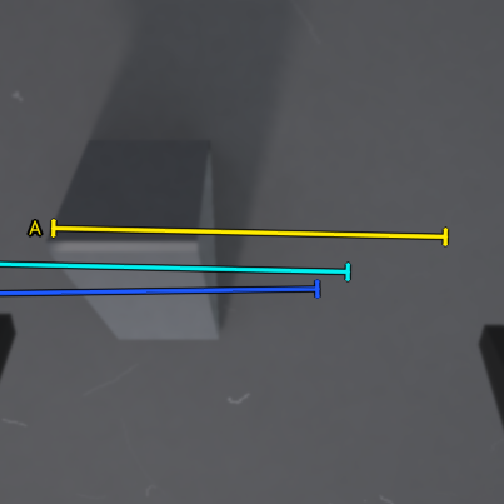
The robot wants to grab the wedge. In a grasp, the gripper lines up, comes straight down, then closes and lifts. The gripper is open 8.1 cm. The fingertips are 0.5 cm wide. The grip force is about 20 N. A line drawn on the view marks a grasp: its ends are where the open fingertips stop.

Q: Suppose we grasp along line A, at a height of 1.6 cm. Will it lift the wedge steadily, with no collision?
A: Yes
